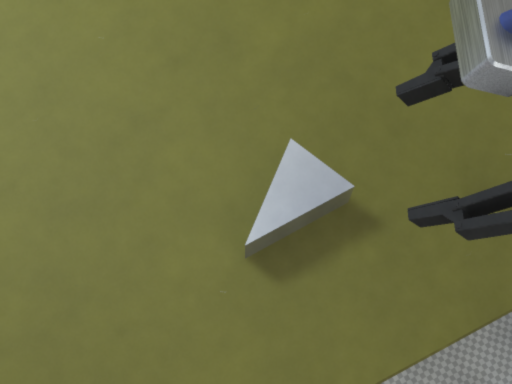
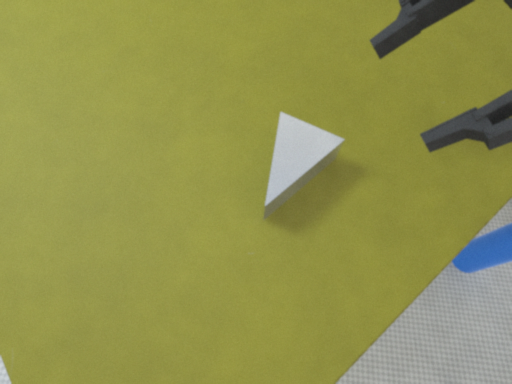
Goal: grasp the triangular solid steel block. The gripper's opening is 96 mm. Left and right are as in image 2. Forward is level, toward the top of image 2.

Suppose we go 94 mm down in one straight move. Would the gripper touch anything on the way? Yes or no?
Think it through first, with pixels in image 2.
Path of the gripper's tip: (397, 92) to (360, 153)
Height above the table: 89 mm to -5 mm
After 82 mm, a finger hits the table at (384, 190).
Answer: Yes
